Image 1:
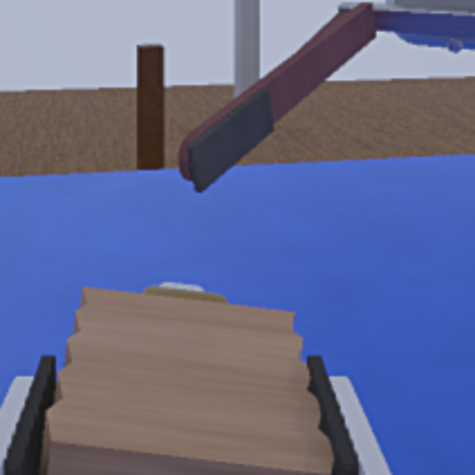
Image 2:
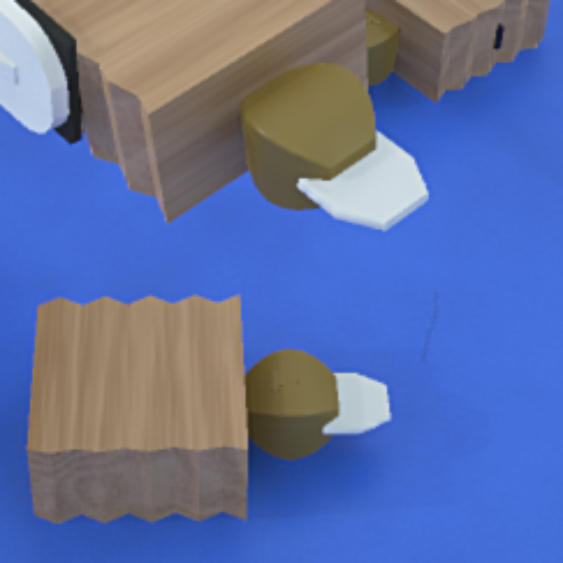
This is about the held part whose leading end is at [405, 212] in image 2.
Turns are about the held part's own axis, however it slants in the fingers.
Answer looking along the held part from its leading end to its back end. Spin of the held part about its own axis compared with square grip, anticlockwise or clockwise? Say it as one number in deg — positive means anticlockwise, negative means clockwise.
7
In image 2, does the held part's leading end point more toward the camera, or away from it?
Toward
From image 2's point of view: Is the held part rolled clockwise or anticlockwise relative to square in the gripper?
Anticlockwise
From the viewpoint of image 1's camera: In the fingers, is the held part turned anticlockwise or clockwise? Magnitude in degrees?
Clockwise, 7°
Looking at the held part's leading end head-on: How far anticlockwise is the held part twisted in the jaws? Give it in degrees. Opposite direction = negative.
7
